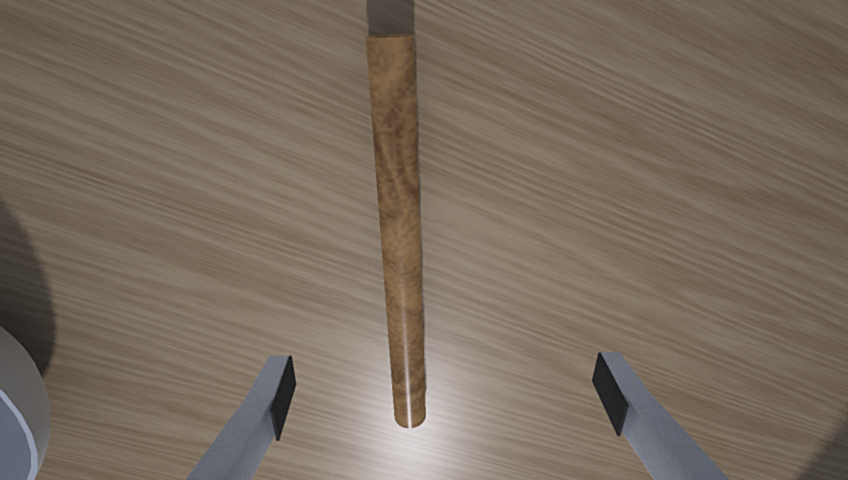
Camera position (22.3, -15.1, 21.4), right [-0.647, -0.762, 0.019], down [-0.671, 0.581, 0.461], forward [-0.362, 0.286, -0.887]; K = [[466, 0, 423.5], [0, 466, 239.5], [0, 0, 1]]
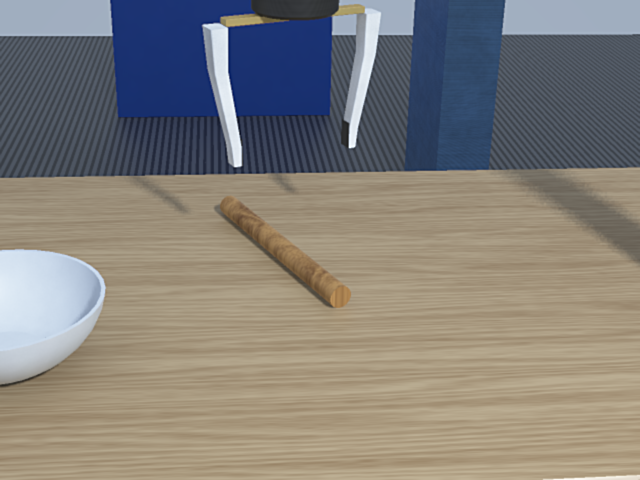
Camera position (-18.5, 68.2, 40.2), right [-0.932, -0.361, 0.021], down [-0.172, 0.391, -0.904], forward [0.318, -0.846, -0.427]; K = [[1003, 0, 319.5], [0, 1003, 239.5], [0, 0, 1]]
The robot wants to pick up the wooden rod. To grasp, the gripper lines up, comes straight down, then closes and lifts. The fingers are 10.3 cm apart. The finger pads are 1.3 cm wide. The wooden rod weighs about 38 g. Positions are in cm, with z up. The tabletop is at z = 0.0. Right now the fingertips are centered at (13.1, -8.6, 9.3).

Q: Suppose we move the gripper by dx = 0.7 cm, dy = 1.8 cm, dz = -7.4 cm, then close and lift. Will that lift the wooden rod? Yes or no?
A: No
